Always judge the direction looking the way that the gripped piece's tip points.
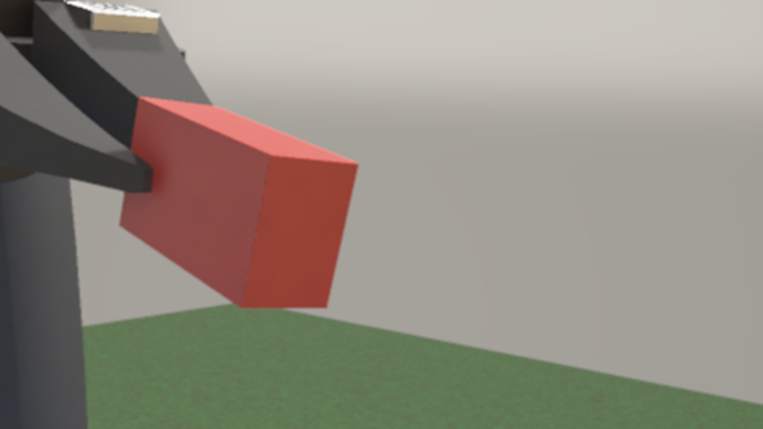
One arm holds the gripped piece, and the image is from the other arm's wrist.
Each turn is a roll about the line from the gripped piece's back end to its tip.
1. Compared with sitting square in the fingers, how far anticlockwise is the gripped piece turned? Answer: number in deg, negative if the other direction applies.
5.3
